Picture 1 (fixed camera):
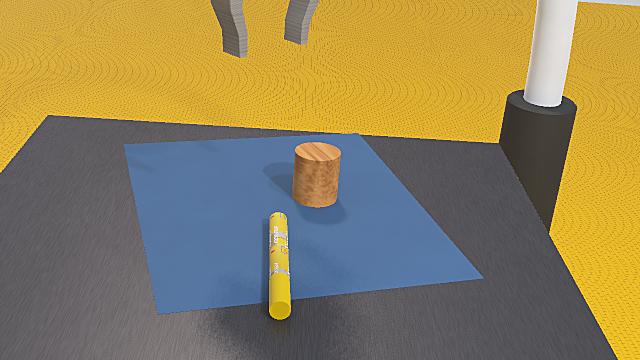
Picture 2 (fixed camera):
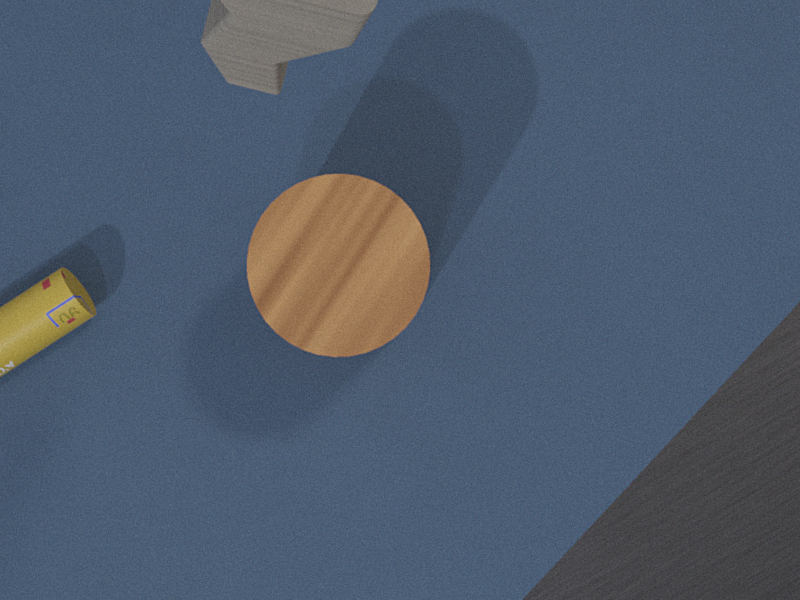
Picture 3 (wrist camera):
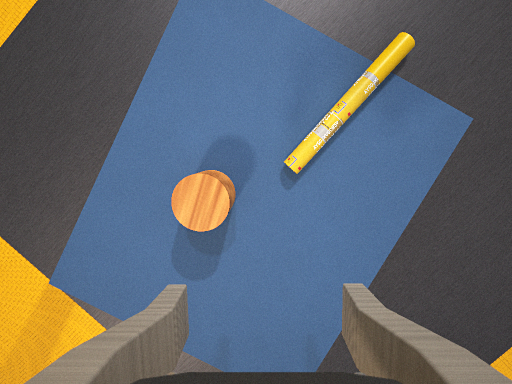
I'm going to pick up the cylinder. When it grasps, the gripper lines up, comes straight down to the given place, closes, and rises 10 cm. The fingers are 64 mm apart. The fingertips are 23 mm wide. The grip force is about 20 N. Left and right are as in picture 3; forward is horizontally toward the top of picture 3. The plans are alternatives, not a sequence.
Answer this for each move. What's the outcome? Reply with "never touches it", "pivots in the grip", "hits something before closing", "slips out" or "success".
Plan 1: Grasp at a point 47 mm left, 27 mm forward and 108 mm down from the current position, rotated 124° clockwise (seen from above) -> success
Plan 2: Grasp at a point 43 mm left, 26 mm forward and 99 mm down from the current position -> never touches it
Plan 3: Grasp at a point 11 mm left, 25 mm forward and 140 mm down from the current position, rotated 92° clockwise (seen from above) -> never touches it
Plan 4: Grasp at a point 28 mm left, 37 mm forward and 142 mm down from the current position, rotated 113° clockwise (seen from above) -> hits something before closing
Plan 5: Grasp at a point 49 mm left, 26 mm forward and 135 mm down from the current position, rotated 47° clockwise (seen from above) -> success
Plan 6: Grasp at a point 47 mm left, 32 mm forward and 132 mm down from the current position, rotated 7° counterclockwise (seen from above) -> success
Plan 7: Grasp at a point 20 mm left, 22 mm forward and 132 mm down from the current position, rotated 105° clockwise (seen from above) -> slips out
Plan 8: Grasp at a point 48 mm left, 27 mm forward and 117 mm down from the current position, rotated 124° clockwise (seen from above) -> success
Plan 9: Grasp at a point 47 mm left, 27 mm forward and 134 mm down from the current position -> success
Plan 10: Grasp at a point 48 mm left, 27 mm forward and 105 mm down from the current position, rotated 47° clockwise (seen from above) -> success
